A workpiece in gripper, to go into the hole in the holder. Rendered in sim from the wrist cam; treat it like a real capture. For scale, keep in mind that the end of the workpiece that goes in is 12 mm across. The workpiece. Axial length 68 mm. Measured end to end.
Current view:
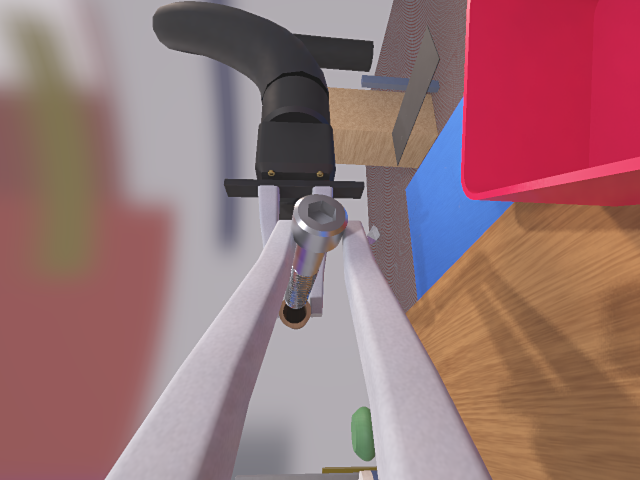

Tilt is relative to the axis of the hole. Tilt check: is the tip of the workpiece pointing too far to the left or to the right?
left
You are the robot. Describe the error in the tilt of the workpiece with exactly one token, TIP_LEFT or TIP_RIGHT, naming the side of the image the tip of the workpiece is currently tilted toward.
TIP_LEFT
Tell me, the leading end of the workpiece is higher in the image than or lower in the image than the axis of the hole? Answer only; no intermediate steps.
Higher
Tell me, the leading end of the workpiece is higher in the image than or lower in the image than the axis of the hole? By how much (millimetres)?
Higher, 5.6 mm
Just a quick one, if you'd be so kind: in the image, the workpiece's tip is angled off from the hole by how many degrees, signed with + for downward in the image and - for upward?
+18°
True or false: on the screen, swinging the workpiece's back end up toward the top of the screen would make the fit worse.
True
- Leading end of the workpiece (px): (295, 298)
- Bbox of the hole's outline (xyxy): [283, 299, 306, 323]
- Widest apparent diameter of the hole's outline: 25 px
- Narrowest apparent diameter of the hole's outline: 24 px
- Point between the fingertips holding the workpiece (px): (319, 231)
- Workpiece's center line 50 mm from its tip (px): (312, 242)
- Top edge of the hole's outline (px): (295, 299)
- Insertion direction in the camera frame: [-0.09, 0.32, 0.94]
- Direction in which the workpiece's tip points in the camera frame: [-0.21, 0.60, 0.77]
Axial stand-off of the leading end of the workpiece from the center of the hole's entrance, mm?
Unclear when looking along the axis: about 0 to 15 mm. A side view would settle it.
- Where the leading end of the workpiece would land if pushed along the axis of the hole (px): (296, 300)
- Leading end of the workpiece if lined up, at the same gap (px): (294, 309)
